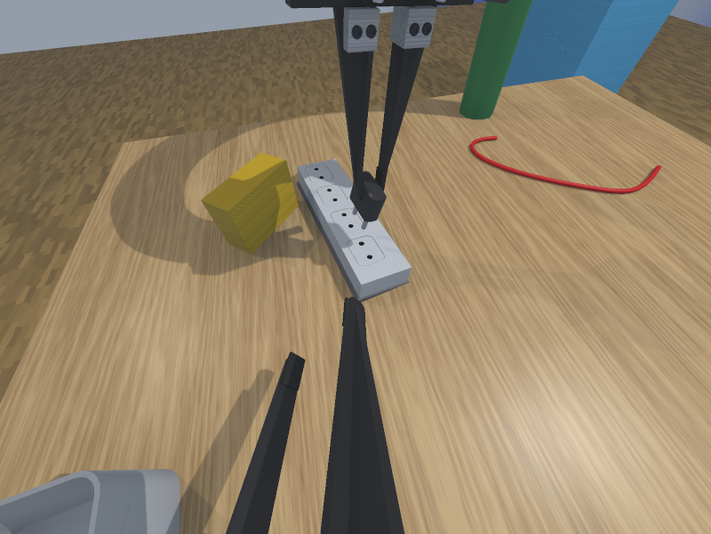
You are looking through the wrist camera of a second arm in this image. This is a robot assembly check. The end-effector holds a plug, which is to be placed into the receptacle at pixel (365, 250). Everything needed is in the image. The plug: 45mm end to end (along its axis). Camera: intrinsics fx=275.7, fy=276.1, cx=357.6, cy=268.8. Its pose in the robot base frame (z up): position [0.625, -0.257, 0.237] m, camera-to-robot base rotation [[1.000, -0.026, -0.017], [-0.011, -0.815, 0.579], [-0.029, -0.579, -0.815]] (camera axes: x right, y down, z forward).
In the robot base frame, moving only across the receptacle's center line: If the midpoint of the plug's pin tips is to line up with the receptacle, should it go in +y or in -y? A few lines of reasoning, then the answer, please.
Move right ≈ 9.3 mm, along [0.99, -0.09, -0.08]
Move away from the camera ≈ -16.2 mm, along [0.09, 1.00, -0.05]
y: 9.3 × -0.09 + -16.2 × 1.0 = -17.0 mm
Answer: -y
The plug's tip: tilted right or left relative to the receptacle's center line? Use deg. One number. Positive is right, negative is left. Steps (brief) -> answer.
Tip at (358, 220)
30 mm back along its center line: (366, 197)
If it were straight, that would be at (360, 195)
The difference has a component of 6.4 px right
At about 1.15 px/mm, that's 6.4 / 1.15 = 5.6 mm
Its back end leans asin(5.6 / 30) = 11° that way, so its tip points left
Answer: -11
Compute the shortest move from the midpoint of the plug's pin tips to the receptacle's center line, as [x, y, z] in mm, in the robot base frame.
[7.8, -16.9, 0.0]
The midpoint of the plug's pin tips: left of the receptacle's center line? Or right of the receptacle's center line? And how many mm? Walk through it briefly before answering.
Tip at (358, 220), receptacle at (365, 250)
Gap along the axis ≈ 22.6 mm
Pushed straight in, it lands at (357, 237)
Its miss has a component of 9.2 px left
Scale that way ≈ 1.0 px/mm
Offset = 9.2 / 1.0 = 9.2 mm
Answer: left, 9.2 mm
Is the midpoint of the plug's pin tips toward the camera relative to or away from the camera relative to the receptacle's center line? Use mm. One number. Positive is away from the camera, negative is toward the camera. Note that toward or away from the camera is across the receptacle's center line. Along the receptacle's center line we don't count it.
16.2
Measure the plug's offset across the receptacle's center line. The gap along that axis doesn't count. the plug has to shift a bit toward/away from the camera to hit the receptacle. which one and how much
toward, 16.2 mm
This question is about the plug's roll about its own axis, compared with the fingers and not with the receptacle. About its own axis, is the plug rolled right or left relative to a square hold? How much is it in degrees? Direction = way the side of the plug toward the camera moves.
right, 3°
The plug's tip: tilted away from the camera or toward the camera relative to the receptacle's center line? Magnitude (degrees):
away, 3°
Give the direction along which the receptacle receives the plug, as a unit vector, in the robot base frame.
[-0.09, -0.04, -1.00]
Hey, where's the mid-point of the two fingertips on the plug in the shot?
(368, 193)
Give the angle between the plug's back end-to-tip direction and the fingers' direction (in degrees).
11°
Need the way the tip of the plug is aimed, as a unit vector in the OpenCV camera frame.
[-0.24, 0.54, 0.81]
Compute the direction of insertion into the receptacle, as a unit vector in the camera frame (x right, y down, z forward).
[-0.06, 0.61, 0.79]
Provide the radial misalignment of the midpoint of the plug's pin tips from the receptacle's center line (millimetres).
18.6 mm
